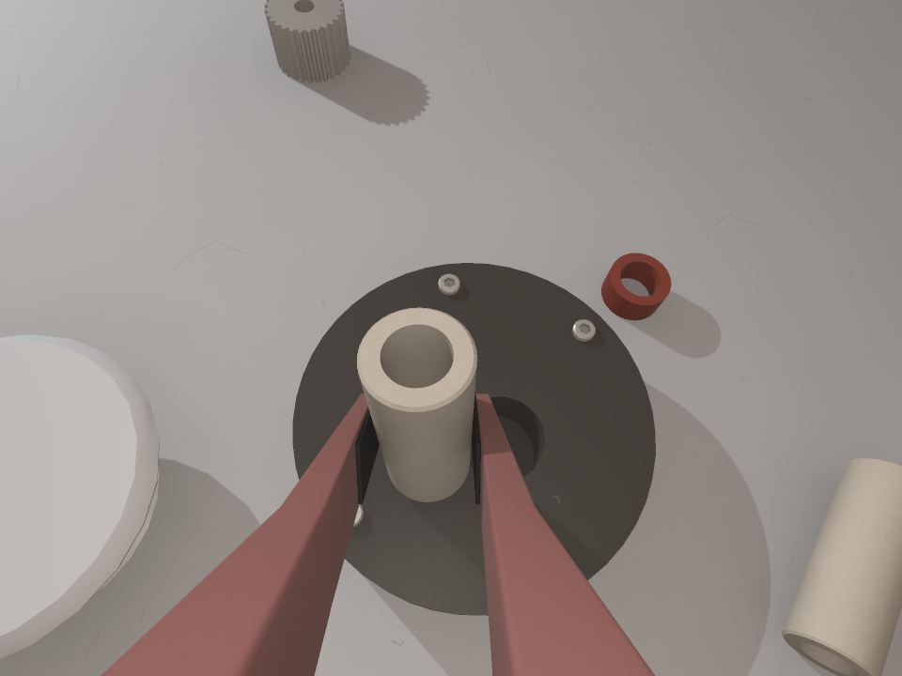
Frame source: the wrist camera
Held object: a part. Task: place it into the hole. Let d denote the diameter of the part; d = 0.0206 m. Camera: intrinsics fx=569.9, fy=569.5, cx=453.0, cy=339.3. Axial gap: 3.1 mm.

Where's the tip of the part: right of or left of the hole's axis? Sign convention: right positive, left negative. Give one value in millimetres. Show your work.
Tip at (428, 460), hole at (502, 437)
Gap along the axis ≈ 3.1 mm
Pushed straight in, it lands at (428, 463)
Its miss has a component of 63.8 px left
Scale that way ≈ 3.9 px/mm
Offset = 63.8 / 3.9 = 16.4 mm
=> -16.4

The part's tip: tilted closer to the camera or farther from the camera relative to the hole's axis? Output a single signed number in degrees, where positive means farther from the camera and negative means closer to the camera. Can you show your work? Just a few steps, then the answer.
If it were straight, the part would be seen about 14° from end-on
It's seen about 20° from end-on
Its upper end leans 20 - 14 = 6° farther from the camera, so its tip points closer to the camera
=> -6

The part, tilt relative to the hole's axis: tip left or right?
right

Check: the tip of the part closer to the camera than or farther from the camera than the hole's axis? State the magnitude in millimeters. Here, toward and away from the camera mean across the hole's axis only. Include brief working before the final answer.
Tip at (428, 460), hole at (502, 437)
Gap along the axis ≈ 3.1 mm
Pushed straight in, it lands at (428, 463)
Its miss has a component of 46.1 px closer to the camera
Scale that way ≈ 3.81 px/mm
Offset = 46.1 / 3.81 = 12.1 mm
=> closer, 12.1 mm
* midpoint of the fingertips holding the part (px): (425, 417)
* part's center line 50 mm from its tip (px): (417, 362)
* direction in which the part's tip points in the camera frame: [0.00, 0.52, 0.85]
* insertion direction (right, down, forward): [-0.05, 0.43, 0.90]
